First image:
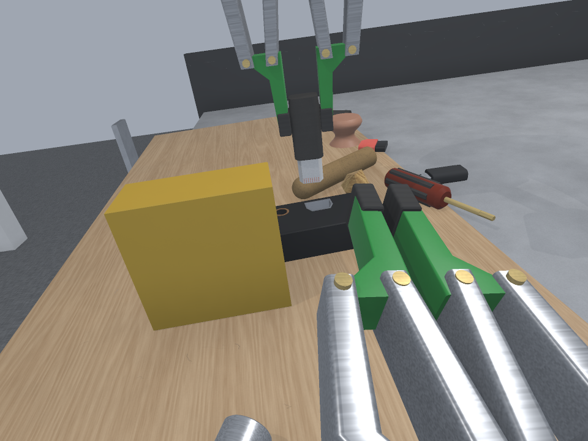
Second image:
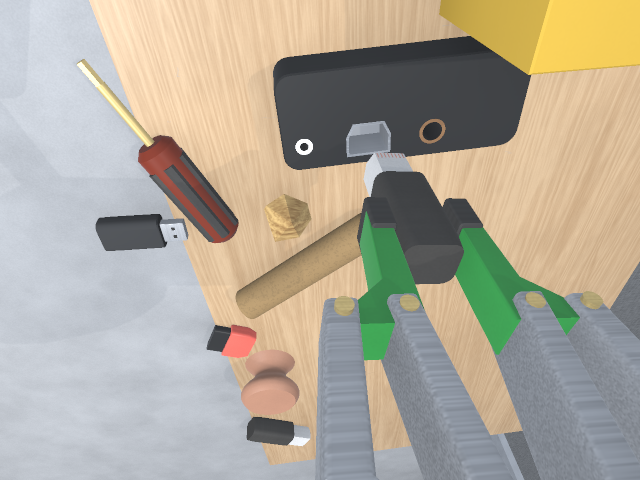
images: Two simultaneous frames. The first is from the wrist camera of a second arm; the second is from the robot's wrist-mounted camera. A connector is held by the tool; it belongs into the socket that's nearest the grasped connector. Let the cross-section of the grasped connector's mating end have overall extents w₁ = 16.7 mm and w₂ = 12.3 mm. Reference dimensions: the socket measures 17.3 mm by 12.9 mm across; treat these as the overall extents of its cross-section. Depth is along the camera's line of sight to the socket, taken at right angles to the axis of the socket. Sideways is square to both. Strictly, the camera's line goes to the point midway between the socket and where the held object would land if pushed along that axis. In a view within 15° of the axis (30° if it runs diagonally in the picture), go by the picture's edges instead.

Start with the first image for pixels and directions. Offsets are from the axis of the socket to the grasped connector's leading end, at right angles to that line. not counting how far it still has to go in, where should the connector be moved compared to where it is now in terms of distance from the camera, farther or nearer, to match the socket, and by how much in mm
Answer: nearer, 2.1 mm

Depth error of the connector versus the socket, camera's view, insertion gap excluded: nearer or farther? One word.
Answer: farther

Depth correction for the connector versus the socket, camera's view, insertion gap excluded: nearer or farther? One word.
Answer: nearer

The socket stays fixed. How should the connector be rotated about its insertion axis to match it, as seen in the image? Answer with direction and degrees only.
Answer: counterclockwise 9 degrees

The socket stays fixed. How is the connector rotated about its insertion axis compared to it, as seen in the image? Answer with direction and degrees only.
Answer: clockwise 9 degrees

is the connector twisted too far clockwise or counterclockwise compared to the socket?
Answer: clockwise

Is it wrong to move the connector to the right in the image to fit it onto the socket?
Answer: No
